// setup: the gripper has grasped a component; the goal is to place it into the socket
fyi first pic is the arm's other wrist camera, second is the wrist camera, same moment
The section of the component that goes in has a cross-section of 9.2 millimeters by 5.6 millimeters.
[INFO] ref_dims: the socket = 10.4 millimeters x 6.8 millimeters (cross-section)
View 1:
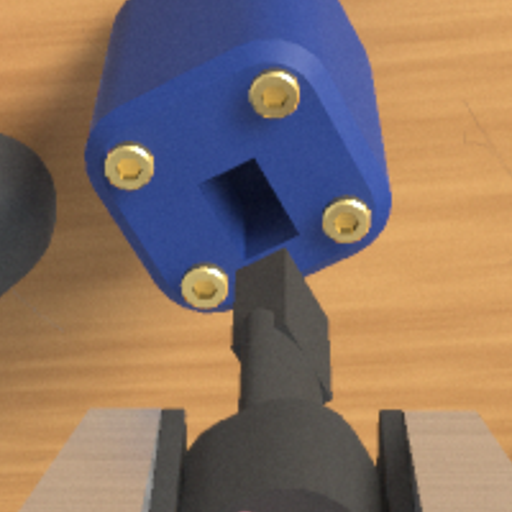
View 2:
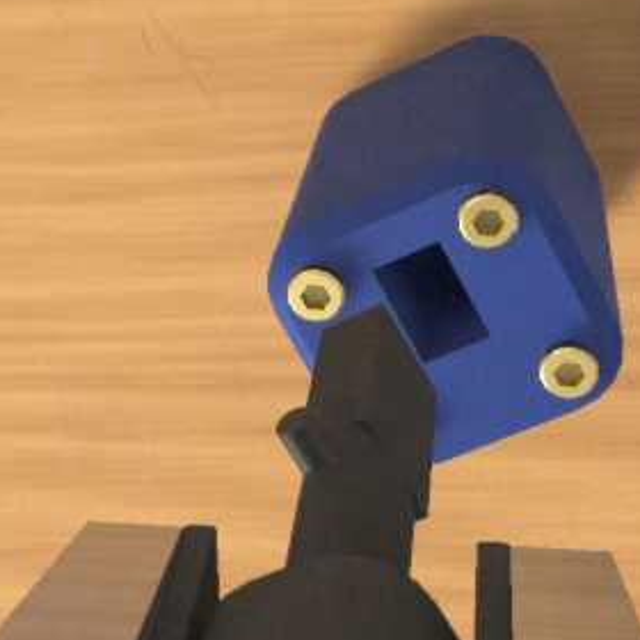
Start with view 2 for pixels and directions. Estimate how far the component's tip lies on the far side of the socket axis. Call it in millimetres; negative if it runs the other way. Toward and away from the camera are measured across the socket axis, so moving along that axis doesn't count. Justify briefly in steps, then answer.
View 2: leading end at (380, 357), socket at (431, 303)
View 1: leading end at (282, 293), socket at (249, 210)
Let g be the gap along the axis, d the offset away from view 2's camera, and s the offset to the right in view 2
s ≈ -3.6 mm
In view 2 it looks 4.8 mm out along the axis: 0.47 g + 0.88 d + 0.03 s = 4.8
In view 1 it looks 8.2 mm out along the axis: 0.45 g - 0.89 d - 0.09 s = 8.2
Solving: g = 13.9 mm, d = -1.8 mm
Answer: -1.8
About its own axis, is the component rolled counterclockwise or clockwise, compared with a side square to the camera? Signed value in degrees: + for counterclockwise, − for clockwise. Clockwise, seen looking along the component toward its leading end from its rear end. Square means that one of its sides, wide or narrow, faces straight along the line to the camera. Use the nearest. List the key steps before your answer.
Across its leading end, its midline runs from (351, 369) to (409, 345)
Square to the camera, that would run from (347, 352) to (412, 362)
So it's rolled about 35° counterclockwise
Answer: 35
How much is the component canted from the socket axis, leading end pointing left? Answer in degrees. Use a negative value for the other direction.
1
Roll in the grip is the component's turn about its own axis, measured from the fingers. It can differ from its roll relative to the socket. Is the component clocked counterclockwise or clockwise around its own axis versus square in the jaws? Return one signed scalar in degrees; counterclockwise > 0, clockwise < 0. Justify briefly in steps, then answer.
Across its leading end, its midline runs from (351, 369) to (409, 345)
Square in the fingers, that would run from (347, 356) to (412, 359)
So it's rolled about 29° counterclockwise
Answer: 29
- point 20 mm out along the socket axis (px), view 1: (248, 304)
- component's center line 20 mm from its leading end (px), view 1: (281, 396)
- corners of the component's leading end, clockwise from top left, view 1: (238, 270), (284, 247), (326, 315), (279, 337)
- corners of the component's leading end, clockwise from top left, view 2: (325, 327), (383, 302), (434, 387), (377, 411)
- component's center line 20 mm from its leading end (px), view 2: (358, 516)
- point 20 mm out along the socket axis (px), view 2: (416, 424)
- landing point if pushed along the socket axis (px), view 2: (394, 279)
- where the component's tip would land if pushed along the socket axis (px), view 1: (280, 228)
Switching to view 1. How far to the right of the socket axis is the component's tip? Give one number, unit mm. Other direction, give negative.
3.4
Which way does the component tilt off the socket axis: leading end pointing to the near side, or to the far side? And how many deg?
2 degrees to the far side
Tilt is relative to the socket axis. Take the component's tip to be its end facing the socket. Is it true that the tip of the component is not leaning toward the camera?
Yes
